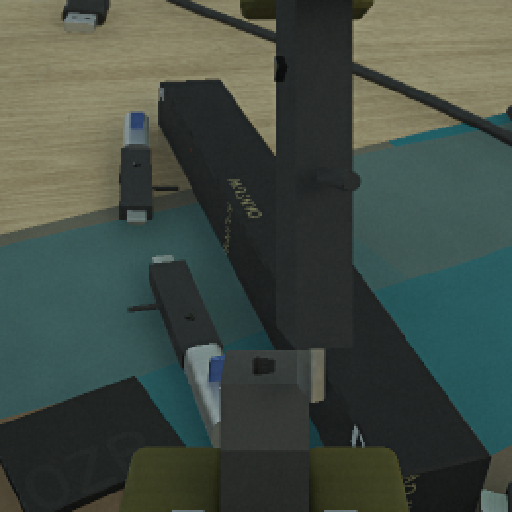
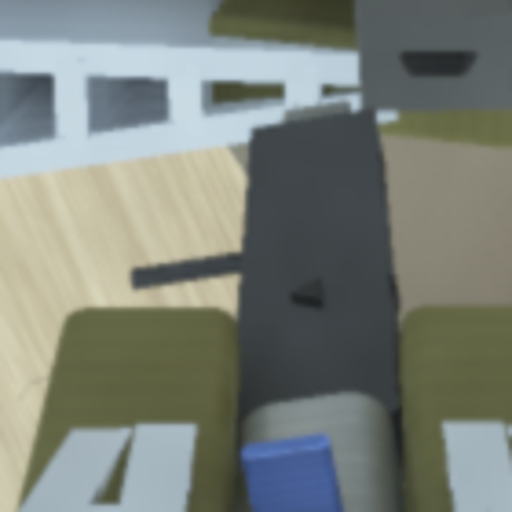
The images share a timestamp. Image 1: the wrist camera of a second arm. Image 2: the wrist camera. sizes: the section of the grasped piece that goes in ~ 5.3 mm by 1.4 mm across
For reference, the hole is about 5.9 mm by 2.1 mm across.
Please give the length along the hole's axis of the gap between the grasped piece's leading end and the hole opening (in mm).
0.2
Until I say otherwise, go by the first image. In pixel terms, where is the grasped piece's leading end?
(311, 393)
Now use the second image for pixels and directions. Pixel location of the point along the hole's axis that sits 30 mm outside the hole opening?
(477, 297)
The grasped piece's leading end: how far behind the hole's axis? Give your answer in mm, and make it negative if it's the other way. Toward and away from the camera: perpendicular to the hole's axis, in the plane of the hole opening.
3.2
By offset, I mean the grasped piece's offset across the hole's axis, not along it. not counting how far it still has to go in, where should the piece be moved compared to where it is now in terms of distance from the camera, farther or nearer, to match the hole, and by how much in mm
nearer, 3.2 mm
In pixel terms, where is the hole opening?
(437, 63)
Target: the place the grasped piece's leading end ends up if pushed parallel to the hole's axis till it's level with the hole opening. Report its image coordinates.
(317, 112)
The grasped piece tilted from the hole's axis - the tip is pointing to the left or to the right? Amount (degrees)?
0.0°
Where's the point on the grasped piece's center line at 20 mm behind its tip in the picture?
(318, 262)
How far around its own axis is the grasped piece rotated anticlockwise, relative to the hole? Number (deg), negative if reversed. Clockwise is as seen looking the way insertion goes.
9.6
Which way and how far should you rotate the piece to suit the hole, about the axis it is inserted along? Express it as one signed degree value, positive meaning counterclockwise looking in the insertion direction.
-9.6°
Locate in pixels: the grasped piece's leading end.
(317, 113)
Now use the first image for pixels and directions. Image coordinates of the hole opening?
(264, 365)
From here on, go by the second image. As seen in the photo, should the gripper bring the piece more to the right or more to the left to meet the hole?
It should bring it more to the right.
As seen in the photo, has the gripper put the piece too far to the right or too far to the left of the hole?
It has put it too far to the left.
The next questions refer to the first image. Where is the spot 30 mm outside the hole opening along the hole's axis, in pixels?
(264, 50)
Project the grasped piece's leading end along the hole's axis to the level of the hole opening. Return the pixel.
(311, 395)
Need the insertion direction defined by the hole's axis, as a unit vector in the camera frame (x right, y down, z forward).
[0.00, 1.00, 0.00]
